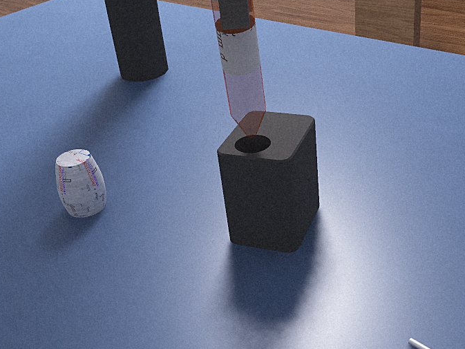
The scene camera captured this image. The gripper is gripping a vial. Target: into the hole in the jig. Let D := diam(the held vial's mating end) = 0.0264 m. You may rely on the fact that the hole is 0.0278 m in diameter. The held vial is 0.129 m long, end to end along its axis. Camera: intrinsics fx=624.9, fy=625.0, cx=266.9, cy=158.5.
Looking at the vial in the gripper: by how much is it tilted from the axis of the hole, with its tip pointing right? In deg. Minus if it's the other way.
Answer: 1
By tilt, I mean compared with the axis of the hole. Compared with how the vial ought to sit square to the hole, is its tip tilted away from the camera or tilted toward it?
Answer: Away from the camera
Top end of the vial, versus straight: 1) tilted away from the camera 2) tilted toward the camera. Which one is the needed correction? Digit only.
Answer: 1
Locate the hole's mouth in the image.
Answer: [252, 143]
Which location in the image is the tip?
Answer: [251, 135]
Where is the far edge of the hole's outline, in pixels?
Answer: [251, 135]
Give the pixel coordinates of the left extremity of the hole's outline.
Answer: [234, 145]
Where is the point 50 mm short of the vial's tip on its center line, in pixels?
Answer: [243, 80]
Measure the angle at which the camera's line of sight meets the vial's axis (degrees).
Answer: 50 degrees
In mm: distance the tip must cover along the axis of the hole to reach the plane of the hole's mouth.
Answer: 7 mm
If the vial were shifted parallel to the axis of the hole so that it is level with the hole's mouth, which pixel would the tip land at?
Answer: [252, 143]
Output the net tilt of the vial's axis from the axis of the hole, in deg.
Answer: 11 degrees
